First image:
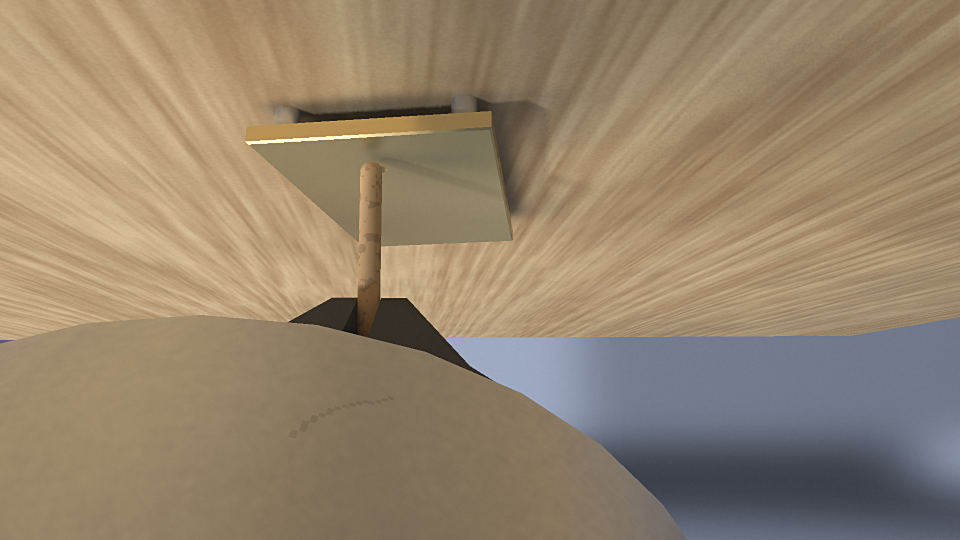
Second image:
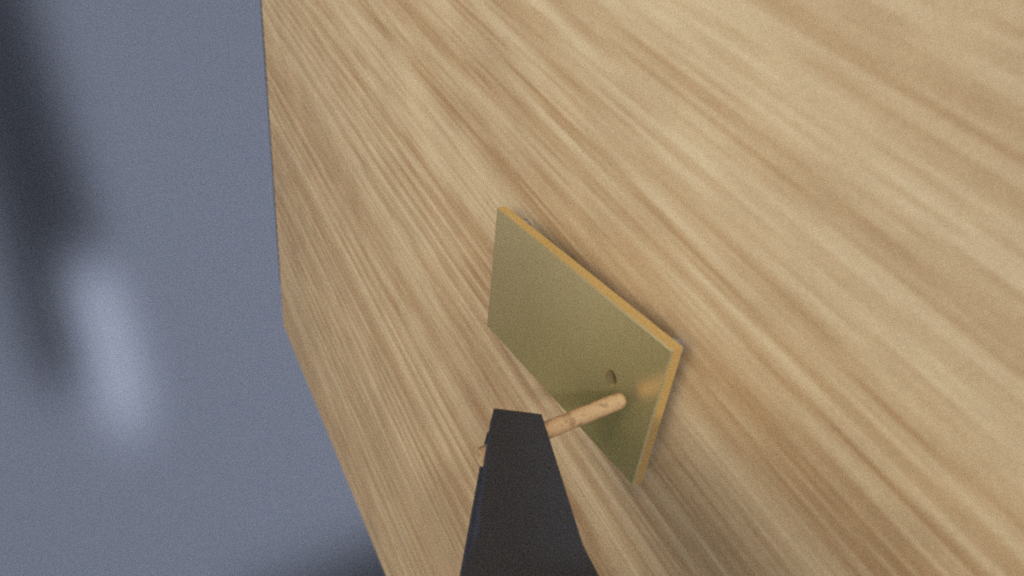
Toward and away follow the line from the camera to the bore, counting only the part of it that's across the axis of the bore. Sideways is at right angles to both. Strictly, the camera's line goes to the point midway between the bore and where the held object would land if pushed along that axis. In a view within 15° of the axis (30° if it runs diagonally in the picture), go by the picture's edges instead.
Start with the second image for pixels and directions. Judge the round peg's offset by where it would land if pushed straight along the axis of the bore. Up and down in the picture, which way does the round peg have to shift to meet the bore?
Up

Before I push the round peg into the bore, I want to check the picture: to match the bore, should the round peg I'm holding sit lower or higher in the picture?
higher

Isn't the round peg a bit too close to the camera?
Yes
